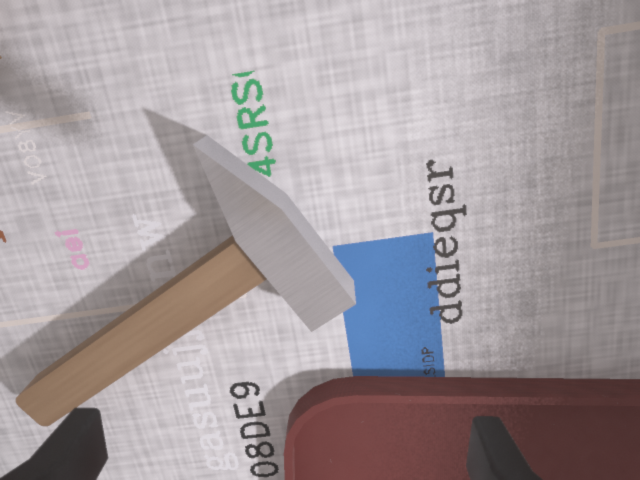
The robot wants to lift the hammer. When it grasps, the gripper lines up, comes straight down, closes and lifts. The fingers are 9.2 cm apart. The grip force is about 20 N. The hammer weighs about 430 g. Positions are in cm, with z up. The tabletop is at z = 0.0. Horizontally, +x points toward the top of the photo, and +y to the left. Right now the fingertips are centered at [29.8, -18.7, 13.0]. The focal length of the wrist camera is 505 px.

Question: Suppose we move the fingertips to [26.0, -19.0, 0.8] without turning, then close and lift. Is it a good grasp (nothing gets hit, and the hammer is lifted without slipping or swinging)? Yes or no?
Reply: No
